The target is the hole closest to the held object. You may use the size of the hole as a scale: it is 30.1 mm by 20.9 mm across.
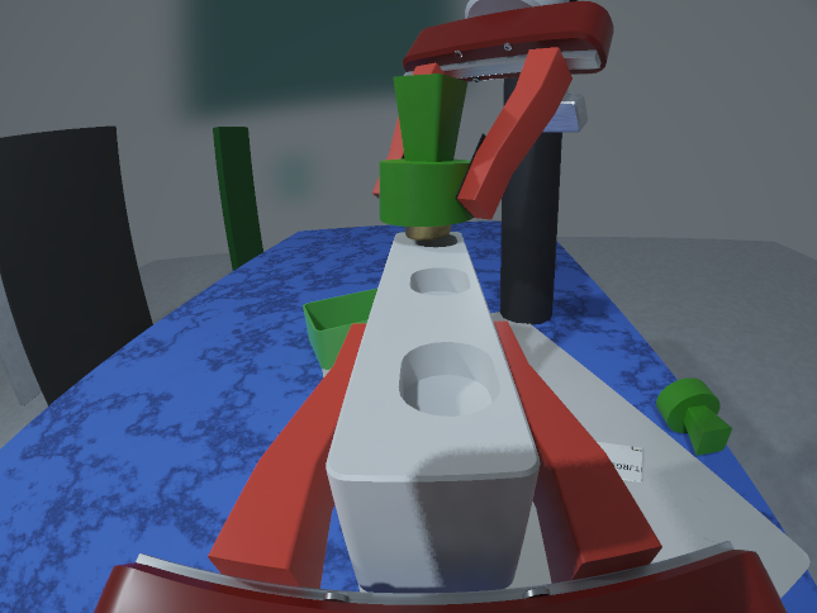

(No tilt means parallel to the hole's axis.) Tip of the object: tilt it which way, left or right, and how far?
1.7° to the right
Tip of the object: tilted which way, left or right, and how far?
1.7° to the left
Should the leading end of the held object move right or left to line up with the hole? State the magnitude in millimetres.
4 mm right
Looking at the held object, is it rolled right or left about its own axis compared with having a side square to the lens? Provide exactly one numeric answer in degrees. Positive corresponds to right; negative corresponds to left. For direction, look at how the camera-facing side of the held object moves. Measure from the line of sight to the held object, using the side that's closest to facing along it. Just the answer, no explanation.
-28.5
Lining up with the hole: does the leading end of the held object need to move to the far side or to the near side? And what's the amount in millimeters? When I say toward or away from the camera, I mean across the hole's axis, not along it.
Hard to tell from this view: somewhere between 6 mm to the near side and 6 mm to the far side. I'd look again from closer, or from another side.
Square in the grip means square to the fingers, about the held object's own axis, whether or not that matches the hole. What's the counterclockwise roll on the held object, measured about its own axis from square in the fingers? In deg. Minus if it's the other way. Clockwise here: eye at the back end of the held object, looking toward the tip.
11.8
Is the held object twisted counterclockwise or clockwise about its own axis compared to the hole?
clockwise
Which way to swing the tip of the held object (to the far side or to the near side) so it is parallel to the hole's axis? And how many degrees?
0.5 degrees to the near side
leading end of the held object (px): (428, 234)
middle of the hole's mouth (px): (436, 239)
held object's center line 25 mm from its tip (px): (429, 185)
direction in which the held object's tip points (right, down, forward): [-0.02, 0.92, 0.38]
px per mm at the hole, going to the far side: 0.5
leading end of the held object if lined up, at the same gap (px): (436, 236)
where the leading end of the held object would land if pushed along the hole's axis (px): (428, 238)
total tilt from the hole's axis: 1.8 degrees
